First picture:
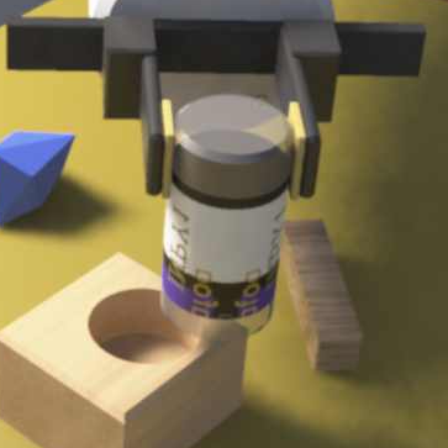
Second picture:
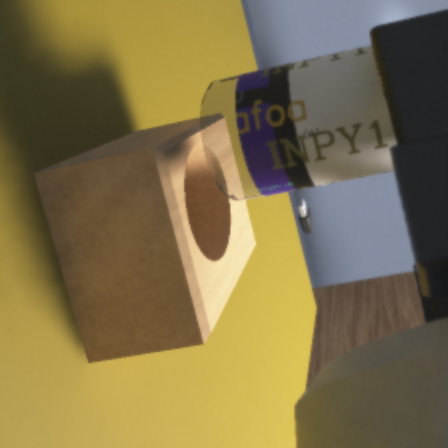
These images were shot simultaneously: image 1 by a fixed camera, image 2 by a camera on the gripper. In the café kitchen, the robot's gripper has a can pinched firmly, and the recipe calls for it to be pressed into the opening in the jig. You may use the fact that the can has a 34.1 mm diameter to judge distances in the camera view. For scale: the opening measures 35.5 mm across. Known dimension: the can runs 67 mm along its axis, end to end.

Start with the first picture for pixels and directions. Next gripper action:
Move the can 21.3 mm left and 3.2 mm to the far side. Then guide it straight in.
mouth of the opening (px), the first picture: (144, 325)
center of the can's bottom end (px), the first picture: (216, 308)
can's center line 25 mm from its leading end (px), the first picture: (222, 242)
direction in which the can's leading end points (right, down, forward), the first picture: [-0.02, 0.83, 0.56]
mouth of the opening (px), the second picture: (210, 200)
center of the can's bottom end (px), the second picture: (222, 141)
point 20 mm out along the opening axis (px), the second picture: (272, 188)
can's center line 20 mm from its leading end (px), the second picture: (291, 126)
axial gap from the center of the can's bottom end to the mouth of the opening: 11.9 mm
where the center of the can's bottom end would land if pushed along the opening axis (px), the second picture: (182, 149)
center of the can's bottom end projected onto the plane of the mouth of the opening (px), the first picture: (213, 337)
